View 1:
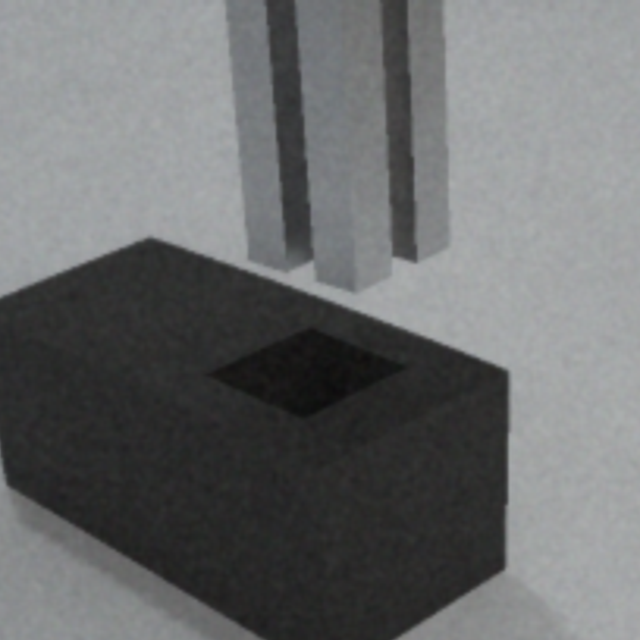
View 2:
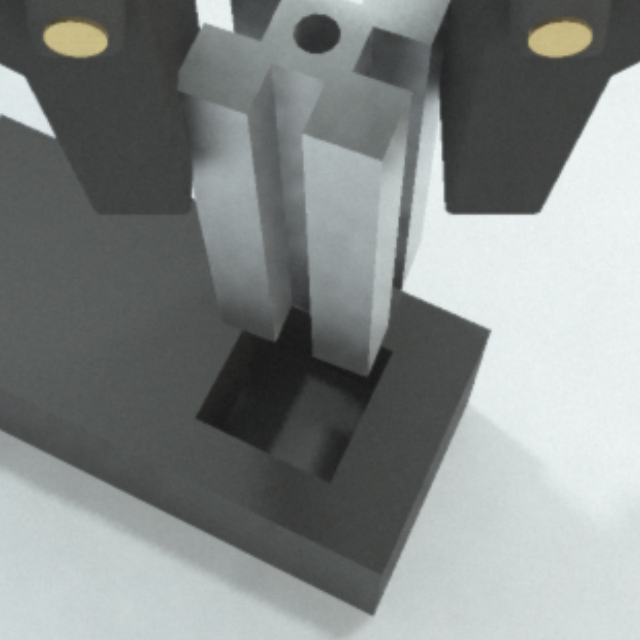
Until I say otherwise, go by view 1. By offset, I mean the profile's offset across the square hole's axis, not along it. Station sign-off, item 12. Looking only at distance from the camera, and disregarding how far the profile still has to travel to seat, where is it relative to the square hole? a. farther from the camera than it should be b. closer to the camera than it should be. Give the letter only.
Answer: a
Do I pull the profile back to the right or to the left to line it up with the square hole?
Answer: left
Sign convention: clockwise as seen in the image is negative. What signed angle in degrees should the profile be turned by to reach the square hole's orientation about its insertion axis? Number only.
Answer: -4.0
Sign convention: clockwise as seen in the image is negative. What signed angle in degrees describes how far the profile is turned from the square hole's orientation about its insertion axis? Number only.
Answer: 4.0
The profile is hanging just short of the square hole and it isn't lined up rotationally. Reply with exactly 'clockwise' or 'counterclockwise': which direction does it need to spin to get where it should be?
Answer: clockwise
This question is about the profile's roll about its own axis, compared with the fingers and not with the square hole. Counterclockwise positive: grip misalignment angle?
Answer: -21.8°
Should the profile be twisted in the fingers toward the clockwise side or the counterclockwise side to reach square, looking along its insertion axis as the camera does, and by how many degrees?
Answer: the counterclockwise side, 21.8 degrees
